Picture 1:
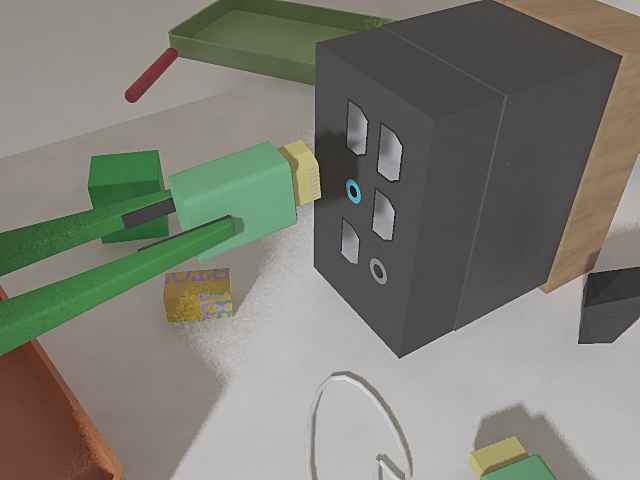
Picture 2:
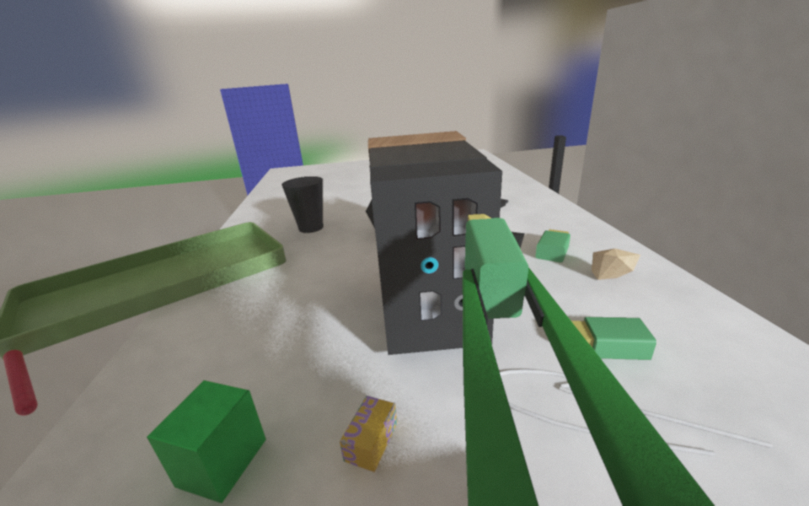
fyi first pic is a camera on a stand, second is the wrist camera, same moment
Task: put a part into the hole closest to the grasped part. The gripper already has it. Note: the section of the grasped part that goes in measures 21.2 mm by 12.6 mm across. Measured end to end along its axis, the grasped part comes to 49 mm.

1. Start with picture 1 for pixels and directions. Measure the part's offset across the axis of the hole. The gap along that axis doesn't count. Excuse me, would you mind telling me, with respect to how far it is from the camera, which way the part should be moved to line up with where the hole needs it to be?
Farther from the camera
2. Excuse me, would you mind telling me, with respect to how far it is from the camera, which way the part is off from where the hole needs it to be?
Too near the camera
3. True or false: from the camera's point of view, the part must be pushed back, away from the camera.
True
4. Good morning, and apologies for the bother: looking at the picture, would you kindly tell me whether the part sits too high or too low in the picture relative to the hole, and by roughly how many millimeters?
Too high, by 4.0 mm
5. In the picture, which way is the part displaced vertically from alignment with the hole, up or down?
Up
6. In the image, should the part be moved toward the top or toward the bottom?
Bottom
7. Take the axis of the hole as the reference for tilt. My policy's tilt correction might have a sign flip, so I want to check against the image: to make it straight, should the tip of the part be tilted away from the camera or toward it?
The tip should be tilted away from the camera.
